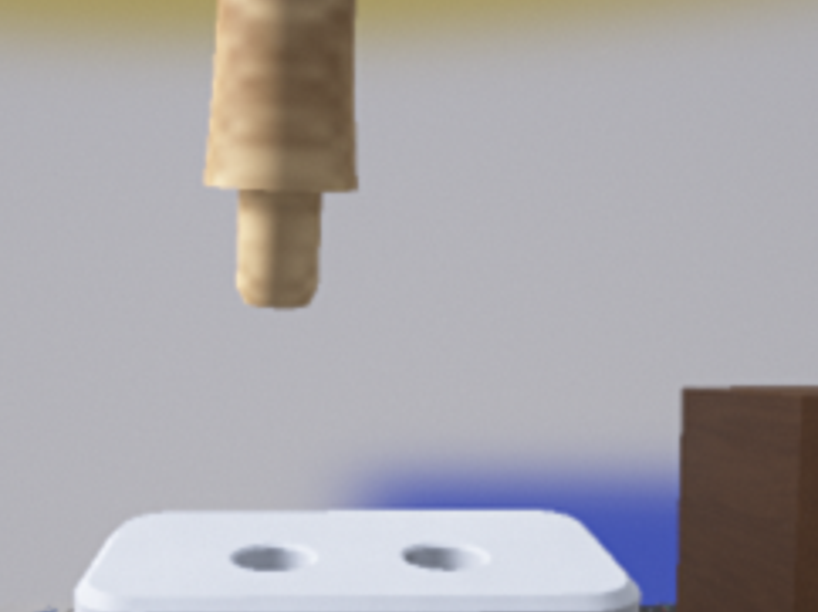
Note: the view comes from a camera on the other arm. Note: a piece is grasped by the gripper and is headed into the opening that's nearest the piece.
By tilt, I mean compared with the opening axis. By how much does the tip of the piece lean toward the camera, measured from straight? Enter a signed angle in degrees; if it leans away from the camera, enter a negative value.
-4.8°
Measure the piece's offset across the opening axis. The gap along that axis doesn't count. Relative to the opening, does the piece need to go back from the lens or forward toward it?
Forward toward the lens, 2 mm.
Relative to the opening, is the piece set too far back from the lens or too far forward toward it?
Too far back from the lens, 2 mm.
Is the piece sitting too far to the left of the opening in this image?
No
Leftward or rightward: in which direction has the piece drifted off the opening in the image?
Rightward
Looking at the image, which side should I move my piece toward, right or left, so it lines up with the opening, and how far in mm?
Left, 1 mm
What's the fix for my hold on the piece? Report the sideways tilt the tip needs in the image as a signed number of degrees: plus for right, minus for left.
2.9°
